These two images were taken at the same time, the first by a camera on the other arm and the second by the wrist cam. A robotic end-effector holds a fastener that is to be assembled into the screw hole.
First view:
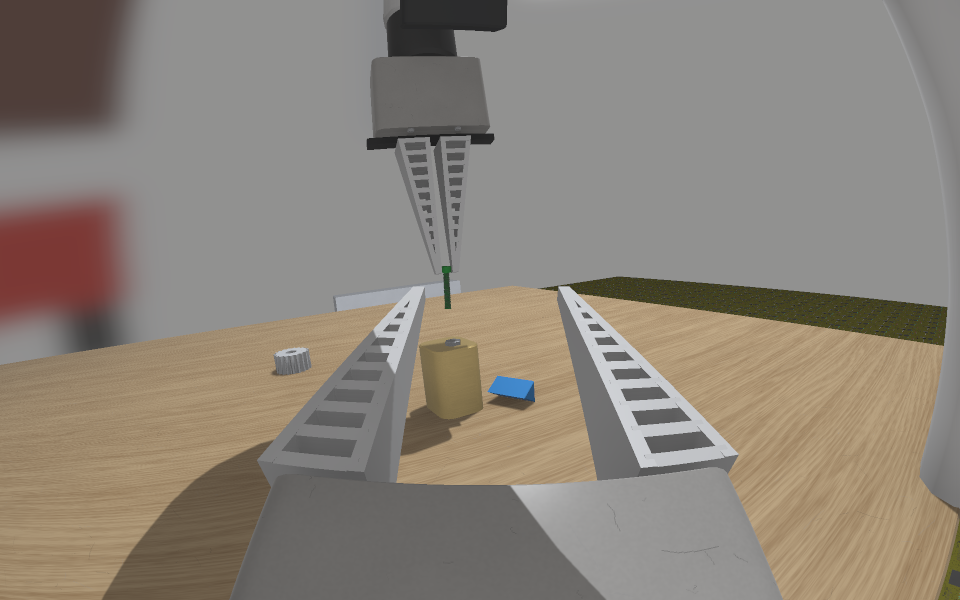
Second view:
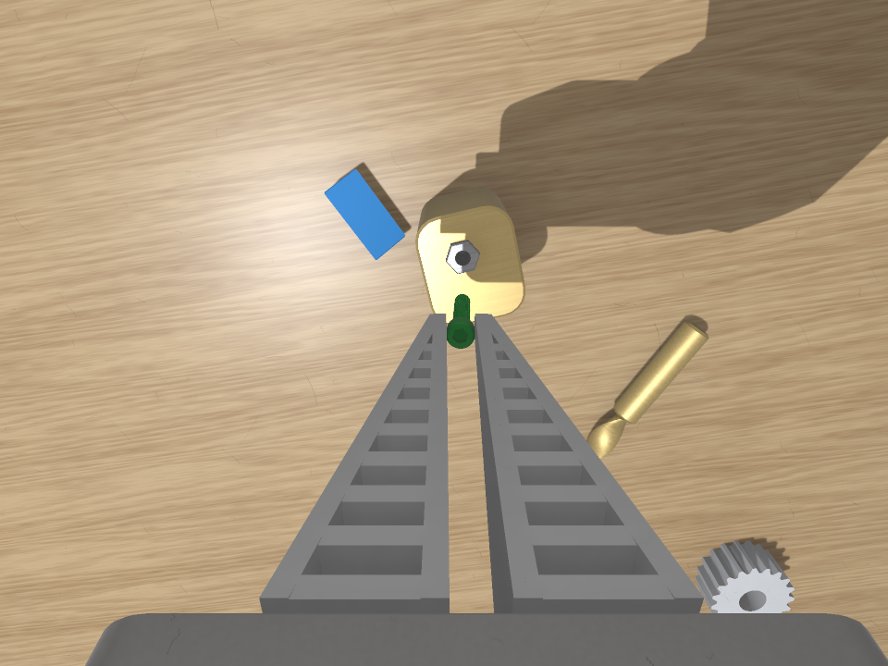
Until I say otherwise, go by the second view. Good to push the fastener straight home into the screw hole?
No. Swing the fastener's back end 2.6° right, pivoting on its tip. Move the fastener 1.6 mm right and 8.3 mm toward the camera. Then slide it straight in.
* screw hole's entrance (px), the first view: x=452, y=340
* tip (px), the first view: x=448, y=308
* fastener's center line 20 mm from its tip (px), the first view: x=446, y=281
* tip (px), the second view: x=462, y=301
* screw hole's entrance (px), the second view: x=462, y=258
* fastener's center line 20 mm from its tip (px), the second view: x=461, y=322
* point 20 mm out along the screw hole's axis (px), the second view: x=464, y=273
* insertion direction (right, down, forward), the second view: [0.00, -0.36, 0.93]
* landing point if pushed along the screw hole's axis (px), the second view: x=460, y=281
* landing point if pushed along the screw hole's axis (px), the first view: x=451, y=337
